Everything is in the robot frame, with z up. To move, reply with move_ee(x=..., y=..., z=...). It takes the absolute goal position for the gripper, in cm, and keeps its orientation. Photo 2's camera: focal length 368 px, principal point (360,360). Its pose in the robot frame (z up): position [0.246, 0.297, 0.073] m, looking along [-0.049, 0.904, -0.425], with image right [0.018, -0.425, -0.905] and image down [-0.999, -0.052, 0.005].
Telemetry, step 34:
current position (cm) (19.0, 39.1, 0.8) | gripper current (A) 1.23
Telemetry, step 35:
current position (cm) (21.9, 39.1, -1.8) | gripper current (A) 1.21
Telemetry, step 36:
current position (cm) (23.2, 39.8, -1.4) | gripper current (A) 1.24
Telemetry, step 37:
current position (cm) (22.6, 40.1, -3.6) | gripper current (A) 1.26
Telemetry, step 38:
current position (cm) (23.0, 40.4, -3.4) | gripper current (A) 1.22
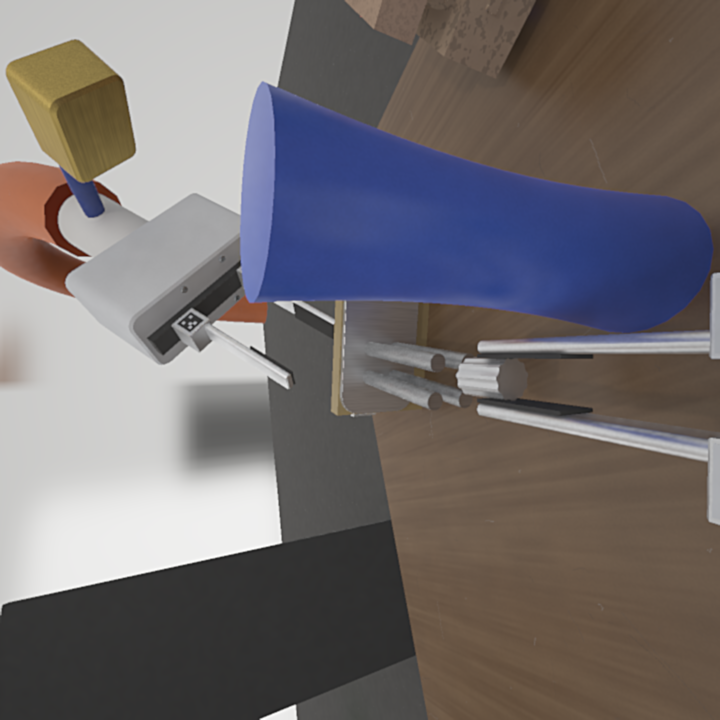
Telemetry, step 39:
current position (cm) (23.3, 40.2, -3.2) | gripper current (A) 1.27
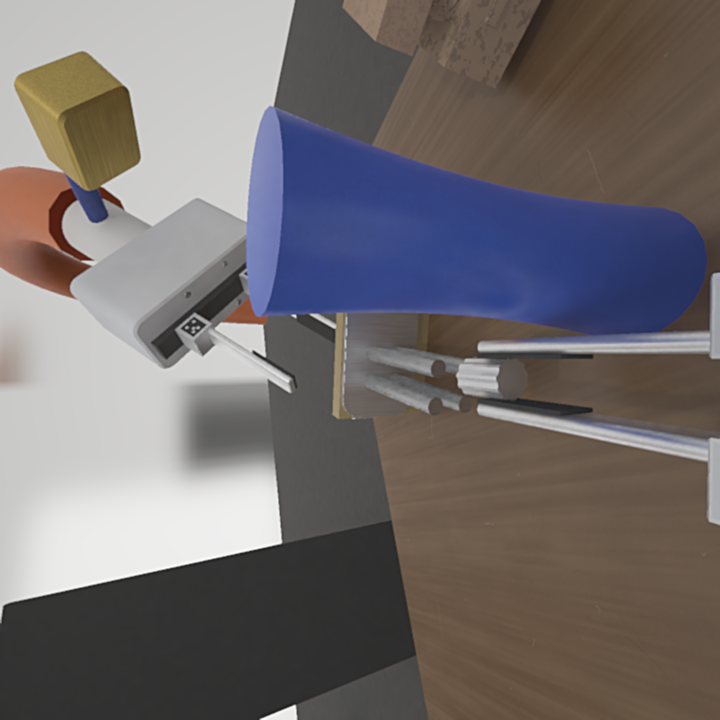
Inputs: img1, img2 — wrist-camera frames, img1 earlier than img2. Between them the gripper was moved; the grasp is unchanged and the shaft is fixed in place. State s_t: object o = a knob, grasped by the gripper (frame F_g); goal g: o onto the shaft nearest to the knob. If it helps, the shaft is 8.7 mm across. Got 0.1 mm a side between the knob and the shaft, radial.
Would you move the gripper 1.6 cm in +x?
move_ee(x=24.9, y=40.2, z=-3.2)
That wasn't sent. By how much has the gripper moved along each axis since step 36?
(0.1, 0.4, -1.8)
